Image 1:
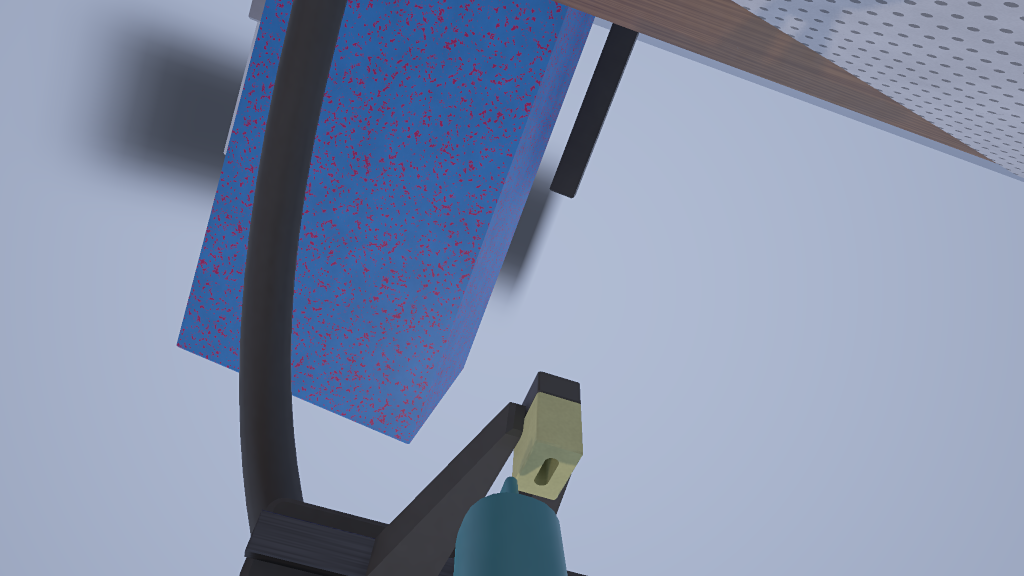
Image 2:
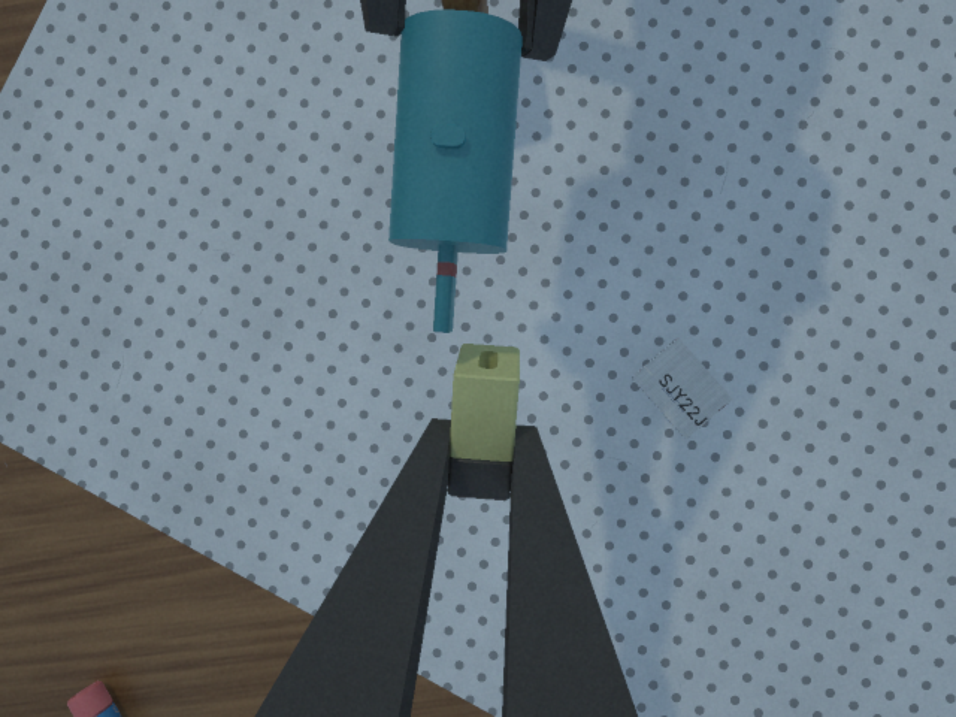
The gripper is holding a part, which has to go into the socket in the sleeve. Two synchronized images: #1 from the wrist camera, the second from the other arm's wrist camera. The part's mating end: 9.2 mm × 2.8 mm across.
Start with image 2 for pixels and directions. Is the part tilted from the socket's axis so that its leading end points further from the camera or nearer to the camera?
nearer
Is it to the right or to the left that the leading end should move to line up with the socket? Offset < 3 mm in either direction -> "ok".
right
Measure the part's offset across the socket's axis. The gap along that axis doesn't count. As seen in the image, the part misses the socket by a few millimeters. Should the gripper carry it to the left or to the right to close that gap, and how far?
To the right, 8.4 mm
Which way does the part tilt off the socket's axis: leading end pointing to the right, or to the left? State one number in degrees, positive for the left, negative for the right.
1
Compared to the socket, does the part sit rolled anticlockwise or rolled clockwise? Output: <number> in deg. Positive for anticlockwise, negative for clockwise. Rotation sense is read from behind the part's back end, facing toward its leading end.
-1
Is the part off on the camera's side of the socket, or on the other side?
the camera's side
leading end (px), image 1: [506, 492]
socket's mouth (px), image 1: [546, 472]
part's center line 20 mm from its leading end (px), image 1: [508, 556]
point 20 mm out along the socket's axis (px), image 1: [545, 549]
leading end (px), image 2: [443, 331]
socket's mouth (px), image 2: [488, 359]
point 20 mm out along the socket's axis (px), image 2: [495, 249]
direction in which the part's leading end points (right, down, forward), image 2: [-0.07, 0.99, 0.07]
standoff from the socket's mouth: 5.7 mm
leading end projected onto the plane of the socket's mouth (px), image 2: [441, 362]
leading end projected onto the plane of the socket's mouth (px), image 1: [507, 472]
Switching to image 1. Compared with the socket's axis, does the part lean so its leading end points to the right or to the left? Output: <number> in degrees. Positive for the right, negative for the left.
-5
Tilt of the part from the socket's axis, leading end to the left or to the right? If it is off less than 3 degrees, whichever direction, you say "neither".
left
